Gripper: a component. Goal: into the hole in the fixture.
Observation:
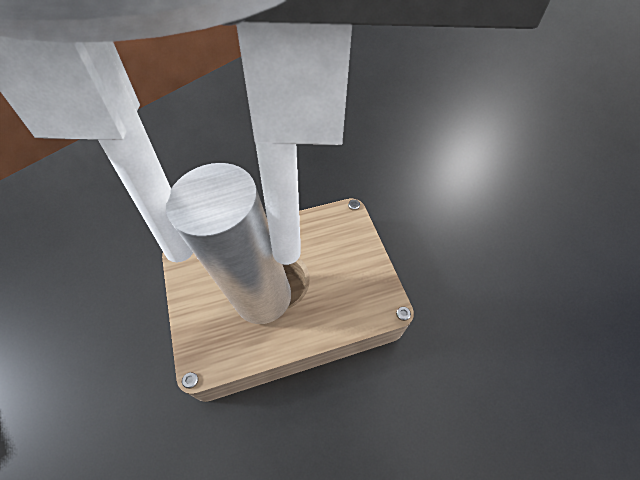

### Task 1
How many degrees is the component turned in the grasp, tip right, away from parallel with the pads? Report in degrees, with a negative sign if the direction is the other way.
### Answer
5

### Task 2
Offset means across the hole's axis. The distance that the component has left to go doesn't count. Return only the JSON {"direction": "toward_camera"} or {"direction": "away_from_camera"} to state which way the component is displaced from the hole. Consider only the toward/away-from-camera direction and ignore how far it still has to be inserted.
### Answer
{"direction": "toward_camera"}

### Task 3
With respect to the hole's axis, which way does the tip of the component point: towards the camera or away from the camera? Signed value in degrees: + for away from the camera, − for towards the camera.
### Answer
-2

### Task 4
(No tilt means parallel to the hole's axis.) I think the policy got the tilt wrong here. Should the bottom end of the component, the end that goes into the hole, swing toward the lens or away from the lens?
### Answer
away

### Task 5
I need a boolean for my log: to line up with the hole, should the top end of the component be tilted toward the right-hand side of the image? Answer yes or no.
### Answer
yes

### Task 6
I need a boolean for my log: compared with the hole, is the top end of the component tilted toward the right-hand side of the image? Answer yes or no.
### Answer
no
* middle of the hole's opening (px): x=276, y=279
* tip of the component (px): x=262, y=296
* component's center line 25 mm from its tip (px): x=250, y=271
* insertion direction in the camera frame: [-0.02, 0.51, 0.86]
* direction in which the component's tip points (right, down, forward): [0.07, 0.51, 0.86]
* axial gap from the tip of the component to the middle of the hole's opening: 4 mm
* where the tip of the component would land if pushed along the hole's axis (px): x=263, y=299
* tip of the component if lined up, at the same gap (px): x=275, y=276
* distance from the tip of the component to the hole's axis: 12 mm
